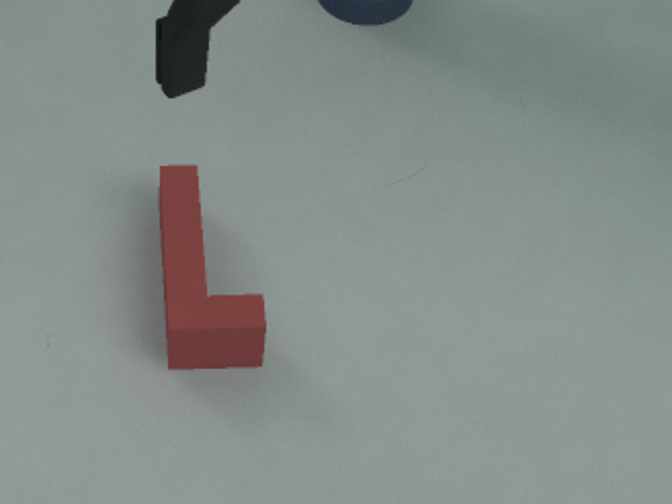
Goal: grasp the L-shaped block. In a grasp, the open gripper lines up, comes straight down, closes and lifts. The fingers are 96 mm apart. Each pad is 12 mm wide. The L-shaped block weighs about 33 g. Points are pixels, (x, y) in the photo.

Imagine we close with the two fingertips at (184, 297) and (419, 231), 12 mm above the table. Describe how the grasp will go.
A finger hits the L-shaped block on the way in.
